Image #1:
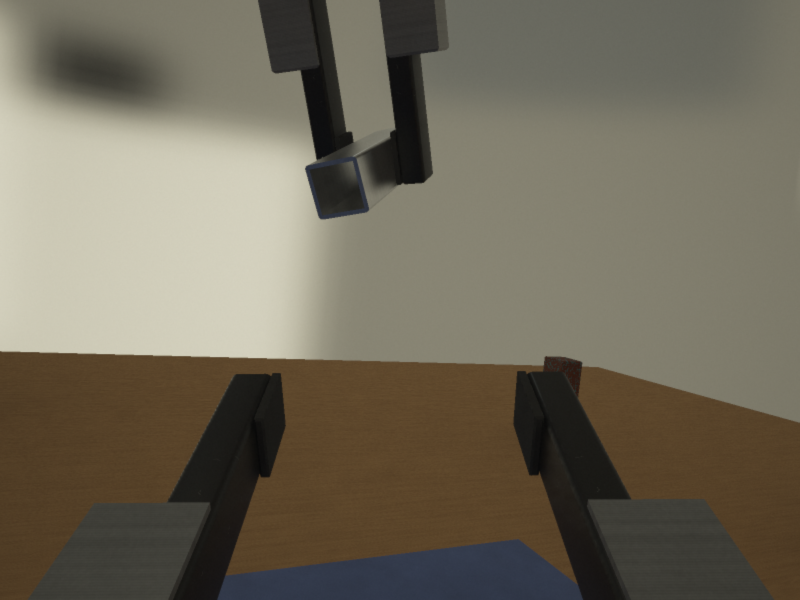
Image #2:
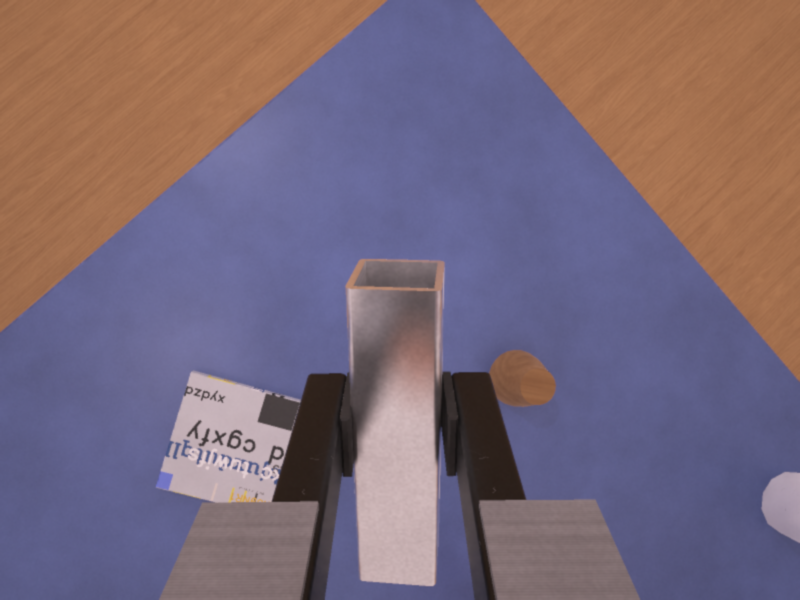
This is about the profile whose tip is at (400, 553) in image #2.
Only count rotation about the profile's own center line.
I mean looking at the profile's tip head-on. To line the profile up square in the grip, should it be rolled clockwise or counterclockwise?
clockwise

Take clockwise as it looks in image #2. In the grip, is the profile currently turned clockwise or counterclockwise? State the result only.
clockwise

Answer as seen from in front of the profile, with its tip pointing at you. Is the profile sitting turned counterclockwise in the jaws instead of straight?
yes

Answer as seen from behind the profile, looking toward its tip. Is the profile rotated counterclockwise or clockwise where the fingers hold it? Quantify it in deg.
clockwise, 6°
